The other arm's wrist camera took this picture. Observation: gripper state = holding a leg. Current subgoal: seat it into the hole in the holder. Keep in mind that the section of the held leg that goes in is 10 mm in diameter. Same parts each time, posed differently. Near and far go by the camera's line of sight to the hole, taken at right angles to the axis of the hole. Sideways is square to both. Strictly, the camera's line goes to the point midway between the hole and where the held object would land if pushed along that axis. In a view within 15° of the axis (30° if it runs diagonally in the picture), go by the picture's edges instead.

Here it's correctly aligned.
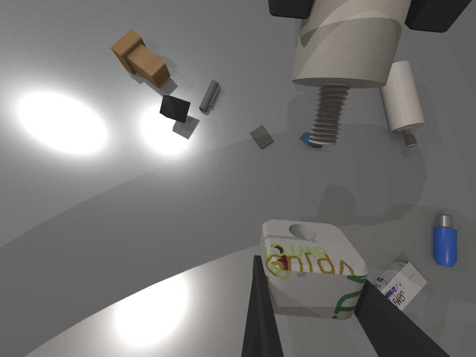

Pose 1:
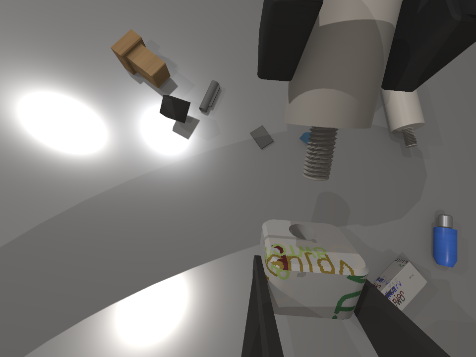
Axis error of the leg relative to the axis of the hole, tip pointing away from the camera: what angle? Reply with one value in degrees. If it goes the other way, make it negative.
0

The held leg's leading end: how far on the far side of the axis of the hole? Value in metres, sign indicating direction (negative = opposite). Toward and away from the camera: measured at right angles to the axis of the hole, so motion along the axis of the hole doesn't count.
0.0002
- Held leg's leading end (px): (315, 176)
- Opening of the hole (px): (302, 231)

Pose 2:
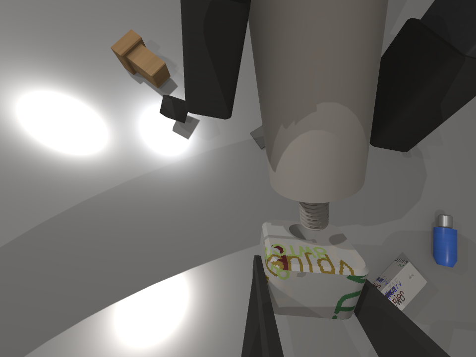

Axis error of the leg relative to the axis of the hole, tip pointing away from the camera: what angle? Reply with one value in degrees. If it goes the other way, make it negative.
15

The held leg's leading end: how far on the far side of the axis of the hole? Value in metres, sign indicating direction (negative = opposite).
-0.0083
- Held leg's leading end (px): (314, 221)
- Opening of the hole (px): (302, 231)

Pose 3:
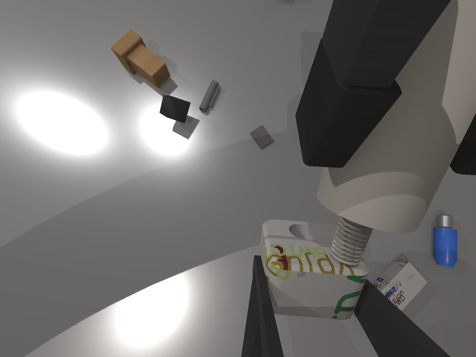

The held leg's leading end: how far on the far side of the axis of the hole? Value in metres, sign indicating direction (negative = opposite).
-0.0096
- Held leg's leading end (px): (344, 255)
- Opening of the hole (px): (302, 231)

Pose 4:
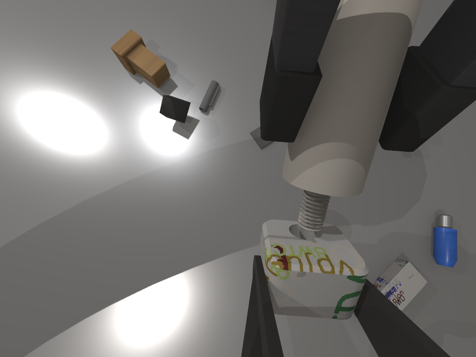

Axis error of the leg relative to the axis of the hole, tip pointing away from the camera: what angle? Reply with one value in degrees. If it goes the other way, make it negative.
0

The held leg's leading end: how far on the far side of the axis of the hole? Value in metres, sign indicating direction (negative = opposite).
-0.0020
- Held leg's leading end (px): (309, 225)
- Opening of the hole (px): (302, 231)
